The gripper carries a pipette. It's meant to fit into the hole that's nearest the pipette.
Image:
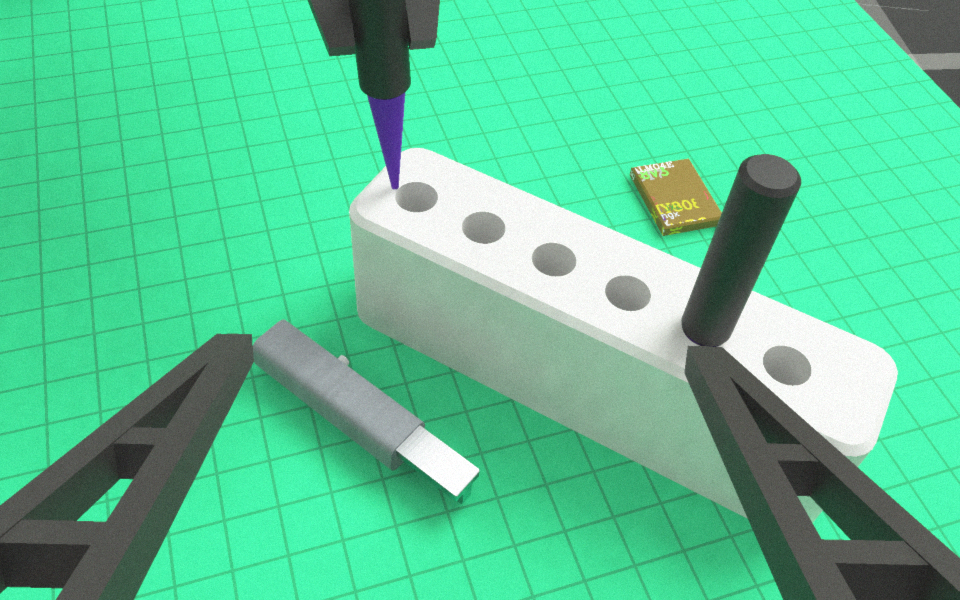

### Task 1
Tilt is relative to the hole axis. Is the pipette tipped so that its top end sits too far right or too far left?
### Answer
left
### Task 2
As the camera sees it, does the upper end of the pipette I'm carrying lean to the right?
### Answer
No
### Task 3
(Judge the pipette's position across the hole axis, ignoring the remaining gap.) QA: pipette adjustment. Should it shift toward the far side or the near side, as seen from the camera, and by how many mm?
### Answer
Near side, 3 mm
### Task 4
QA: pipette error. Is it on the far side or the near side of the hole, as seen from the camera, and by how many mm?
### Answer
Far side, 3 mm
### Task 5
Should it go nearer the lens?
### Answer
Yes
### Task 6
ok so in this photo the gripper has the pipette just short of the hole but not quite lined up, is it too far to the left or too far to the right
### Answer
too far to the left
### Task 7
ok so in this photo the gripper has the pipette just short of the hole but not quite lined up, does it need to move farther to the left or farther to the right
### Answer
farther to the right
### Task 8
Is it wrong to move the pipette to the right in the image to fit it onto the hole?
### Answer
No
